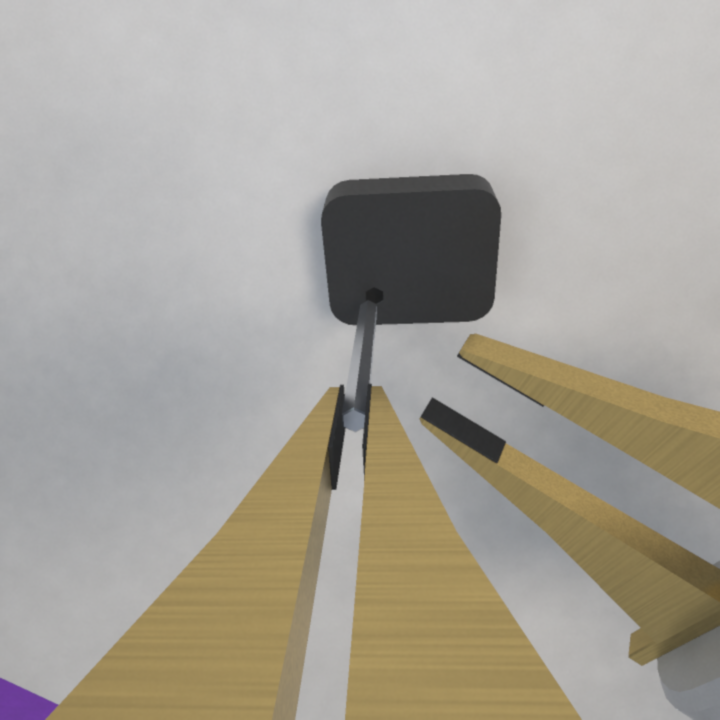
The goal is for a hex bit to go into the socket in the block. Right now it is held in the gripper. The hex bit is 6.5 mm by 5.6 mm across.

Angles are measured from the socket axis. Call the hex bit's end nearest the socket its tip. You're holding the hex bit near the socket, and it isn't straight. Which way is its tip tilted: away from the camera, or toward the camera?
away
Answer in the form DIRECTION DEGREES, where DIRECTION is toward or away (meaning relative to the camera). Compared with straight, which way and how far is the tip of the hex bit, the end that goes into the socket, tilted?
away 11.5
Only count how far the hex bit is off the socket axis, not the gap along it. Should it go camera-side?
Yes.
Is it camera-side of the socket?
No.
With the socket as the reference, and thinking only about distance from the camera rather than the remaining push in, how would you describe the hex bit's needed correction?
Closer to the camera
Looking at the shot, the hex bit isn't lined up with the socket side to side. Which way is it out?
Left
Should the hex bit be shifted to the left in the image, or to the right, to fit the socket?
It should be shifted to the right.
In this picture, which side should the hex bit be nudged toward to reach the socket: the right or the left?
It should be nudged toward the right.
